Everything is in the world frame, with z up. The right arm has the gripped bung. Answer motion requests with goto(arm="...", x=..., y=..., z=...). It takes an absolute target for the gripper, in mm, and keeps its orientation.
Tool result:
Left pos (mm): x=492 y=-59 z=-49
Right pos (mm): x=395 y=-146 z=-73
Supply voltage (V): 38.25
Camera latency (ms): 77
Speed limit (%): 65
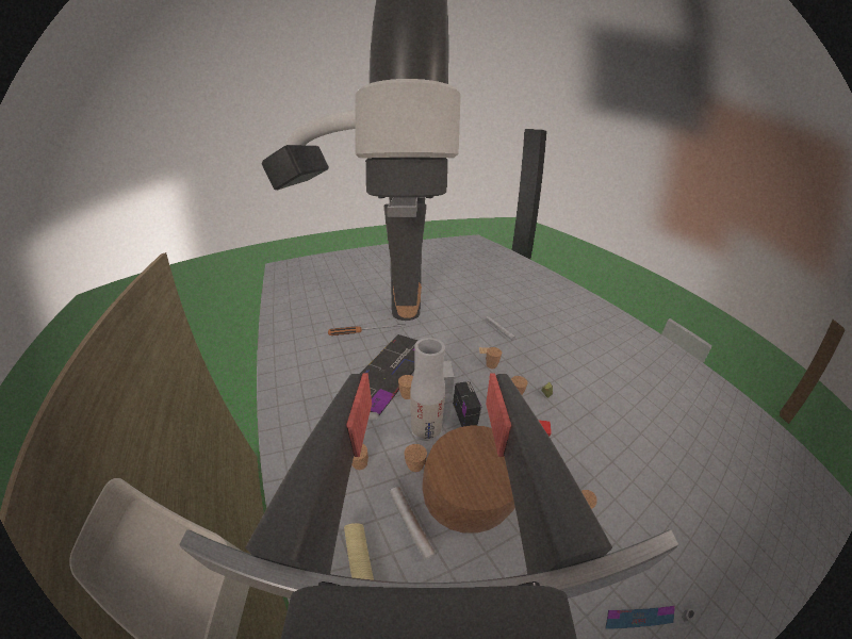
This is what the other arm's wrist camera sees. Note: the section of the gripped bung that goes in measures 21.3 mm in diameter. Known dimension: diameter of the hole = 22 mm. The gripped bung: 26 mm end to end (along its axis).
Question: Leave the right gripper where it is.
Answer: goto(arm="right", x=395, y=-146, z=-73)
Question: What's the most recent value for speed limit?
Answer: 65%
